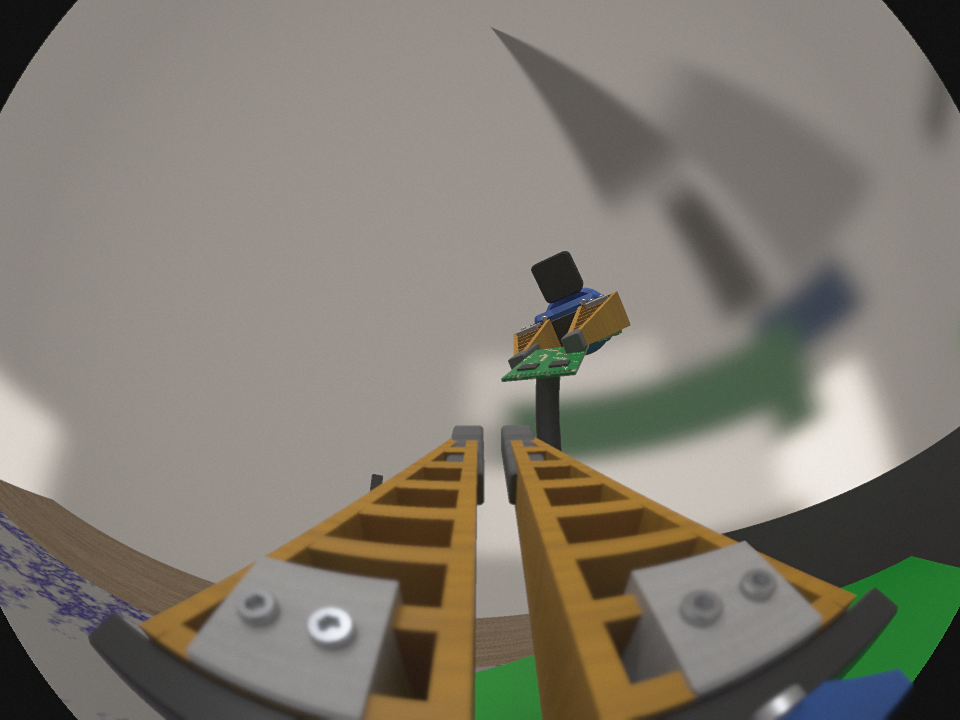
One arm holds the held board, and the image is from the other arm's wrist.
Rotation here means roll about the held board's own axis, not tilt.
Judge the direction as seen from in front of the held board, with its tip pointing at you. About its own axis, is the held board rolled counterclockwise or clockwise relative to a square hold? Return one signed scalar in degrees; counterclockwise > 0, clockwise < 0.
-14
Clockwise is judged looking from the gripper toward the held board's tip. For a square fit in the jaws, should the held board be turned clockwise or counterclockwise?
Clockwise
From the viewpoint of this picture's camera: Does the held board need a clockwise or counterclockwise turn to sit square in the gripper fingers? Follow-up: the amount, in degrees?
14° counterclockwise
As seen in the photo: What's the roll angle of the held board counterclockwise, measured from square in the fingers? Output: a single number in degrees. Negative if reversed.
-14
